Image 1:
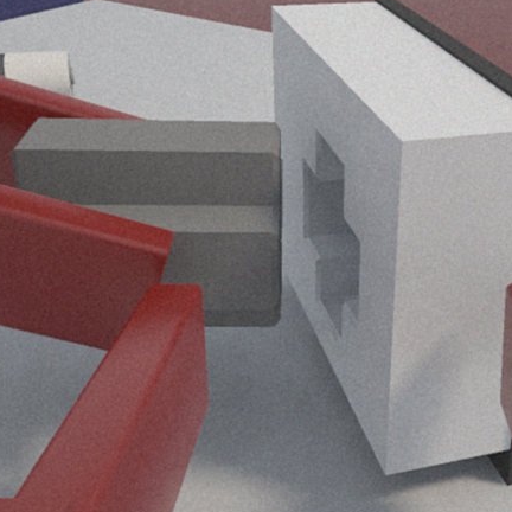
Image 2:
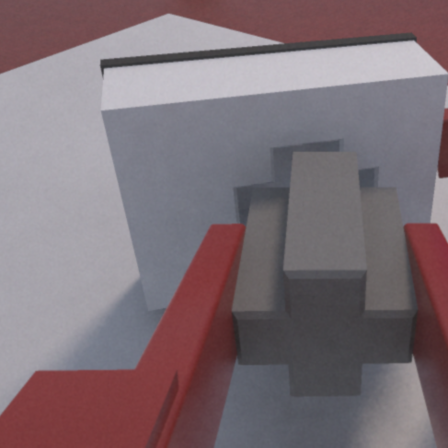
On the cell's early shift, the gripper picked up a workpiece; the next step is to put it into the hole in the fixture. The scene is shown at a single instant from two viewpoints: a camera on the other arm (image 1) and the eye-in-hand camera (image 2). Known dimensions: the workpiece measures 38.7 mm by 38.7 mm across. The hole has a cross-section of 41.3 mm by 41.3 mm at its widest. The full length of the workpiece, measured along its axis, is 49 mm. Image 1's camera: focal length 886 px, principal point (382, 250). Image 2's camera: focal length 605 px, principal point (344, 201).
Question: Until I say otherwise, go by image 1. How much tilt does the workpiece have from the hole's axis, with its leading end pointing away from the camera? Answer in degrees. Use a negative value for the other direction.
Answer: -13
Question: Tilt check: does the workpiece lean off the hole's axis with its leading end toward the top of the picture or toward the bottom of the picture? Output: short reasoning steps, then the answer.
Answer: Leading end at (280, 225)
20 mm back along its center line: (181, 224)
If it were straight, that would be at (181, 236)
The difference has a component of 12.4 px toward the top of the picture
At about 4.99 px/mm, that's 12.4 / 4.99 = 2.5 mm
Its rear end leans asin(2.5 / 20) = 7° that way, so its leading end points toward the bottom of the picture
Answer: Down
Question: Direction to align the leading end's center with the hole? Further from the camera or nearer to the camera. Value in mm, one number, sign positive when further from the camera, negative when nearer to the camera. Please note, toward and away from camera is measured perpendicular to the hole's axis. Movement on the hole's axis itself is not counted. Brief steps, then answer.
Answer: Image 1: leading end at (280, 225), hole at (328, 240)
Image 2: leading end at (324, 209), hole at (308, 206)
Let g be the gap along the axis, d the offset away from image 1's camera, and s the offset downward in image 1
s ≈ -4.3 mm
In image 1 it looks 9.4 mm out along the axis: 0.97 g + 0.25 d = 9.4
In image 2 it looks 3.8 mm across the axis (right is positive): -0.98 d + 0.19 s = 3.8
Solving: g = 10.9 mm, d = -4.7 mm
Answer: 4.7
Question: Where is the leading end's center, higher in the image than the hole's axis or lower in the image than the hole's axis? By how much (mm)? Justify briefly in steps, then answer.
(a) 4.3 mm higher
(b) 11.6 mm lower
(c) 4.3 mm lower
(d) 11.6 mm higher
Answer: Leading end at (280, 225), hole at (328, 240)
Gap along the axis ≈ 10.9 mm
Pushed straight in, it lands at (331, 219)
Its miss has a component of 20.4 px toward the top of the picture
Scale that way ≈ 4.73 px/mm
Offset = 20.4 / 4.73 = 4.3 mm
Answer: a
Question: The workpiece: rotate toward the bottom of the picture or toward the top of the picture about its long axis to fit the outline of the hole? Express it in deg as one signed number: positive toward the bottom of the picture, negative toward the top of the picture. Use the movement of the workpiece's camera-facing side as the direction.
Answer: 0
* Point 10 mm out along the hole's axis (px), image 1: (282, 246)
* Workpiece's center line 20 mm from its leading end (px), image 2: (325, 255)
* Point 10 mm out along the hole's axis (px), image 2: (316, 225)
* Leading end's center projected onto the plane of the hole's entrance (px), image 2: (315, 188)
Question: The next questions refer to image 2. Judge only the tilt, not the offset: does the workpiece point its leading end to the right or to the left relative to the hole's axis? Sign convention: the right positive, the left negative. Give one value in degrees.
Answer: 14
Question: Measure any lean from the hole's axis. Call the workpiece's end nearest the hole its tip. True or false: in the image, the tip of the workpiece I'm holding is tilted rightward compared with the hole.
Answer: True
